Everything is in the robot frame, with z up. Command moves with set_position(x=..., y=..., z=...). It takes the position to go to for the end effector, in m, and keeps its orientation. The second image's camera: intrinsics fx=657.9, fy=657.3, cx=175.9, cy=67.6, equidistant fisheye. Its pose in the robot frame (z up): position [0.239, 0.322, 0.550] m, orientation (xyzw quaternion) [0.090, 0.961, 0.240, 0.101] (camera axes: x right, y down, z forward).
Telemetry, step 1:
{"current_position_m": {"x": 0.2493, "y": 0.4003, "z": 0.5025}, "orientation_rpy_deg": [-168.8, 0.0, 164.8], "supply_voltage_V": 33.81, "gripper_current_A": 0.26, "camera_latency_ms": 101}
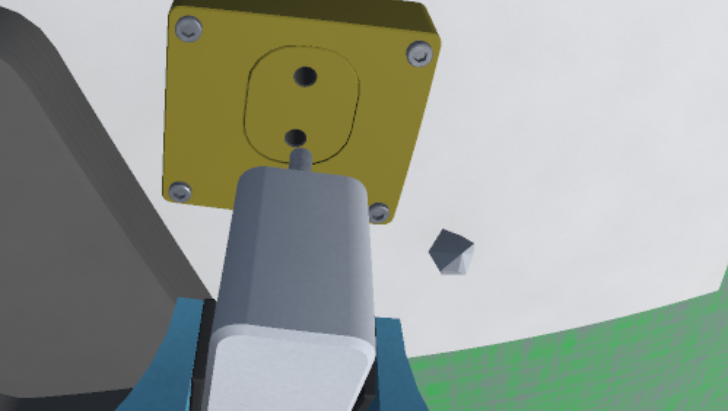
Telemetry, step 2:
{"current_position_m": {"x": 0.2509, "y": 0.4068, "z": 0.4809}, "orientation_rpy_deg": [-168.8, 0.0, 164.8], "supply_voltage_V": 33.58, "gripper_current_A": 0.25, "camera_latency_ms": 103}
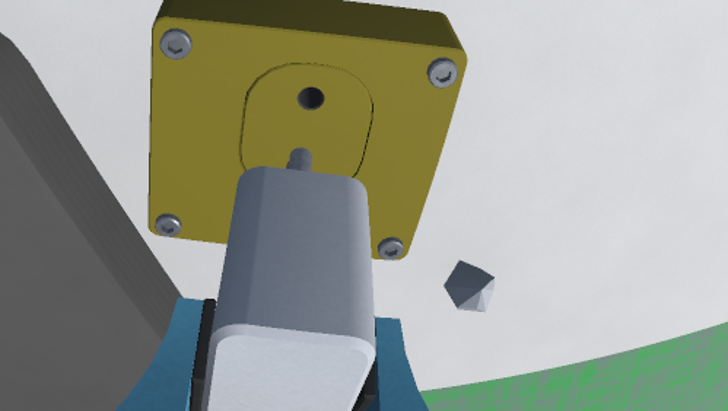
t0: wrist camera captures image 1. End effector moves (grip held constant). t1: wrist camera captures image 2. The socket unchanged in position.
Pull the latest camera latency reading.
103 ms
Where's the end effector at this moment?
{"x": 0.2509, "y": 0.4068, "z": 0.4809}
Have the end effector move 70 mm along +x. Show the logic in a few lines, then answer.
Now at {"x": 0.2509, "y": 0.4068, "z": 0.4809}
Move by {"x": 0.0700, "y": 0.0000, "z": 0.0000}
x: 0.2509 + 0.0700 = 0.3209
y: 0.4068 + 0.0000 = 0.4068
z: 0.4809 + 0.0000 = 0.4809
=> set_position(x=0.3209, y=0.4068, z=0.4809)
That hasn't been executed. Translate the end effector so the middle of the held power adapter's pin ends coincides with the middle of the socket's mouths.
set_position(x=0.2484, y=0.4060, z=0.4619)
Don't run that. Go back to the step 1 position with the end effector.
set_position(x=0.2493, y=0.4003, z=0.5025)
